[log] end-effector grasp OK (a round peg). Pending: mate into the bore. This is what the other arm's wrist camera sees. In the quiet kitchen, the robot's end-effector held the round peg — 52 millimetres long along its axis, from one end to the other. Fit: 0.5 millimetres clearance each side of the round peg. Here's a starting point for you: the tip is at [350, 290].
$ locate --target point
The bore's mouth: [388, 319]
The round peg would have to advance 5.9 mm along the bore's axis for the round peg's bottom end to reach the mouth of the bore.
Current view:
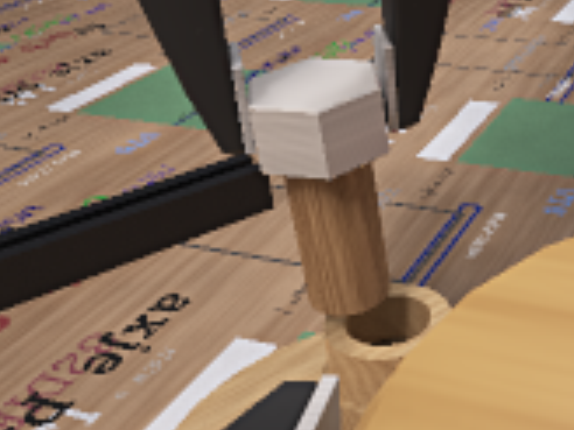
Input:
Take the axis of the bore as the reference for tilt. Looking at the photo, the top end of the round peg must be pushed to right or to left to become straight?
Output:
right
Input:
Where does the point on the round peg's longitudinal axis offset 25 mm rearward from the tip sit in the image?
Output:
[333, 197]
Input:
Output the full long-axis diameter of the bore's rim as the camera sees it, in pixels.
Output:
87 px
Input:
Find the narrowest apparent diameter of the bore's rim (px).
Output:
50 px
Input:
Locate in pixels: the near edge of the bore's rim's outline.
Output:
[391, 345]
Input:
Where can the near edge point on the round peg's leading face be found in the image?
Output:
[352, 314]
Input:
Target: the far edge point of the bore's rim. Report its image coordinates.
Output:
[384, 295]
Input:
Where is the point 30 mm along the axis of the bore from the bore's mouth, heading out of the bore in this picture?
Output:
[376, 205]
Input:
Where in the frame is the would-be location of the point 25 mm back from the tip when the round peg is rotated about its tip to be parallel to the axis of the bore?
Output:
[338, 195]
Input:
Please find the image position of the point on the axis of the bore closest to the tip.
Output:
[385, 297]
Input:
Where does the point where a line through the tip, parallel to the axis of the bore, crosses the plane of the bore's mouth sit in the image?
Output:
[352, 312]
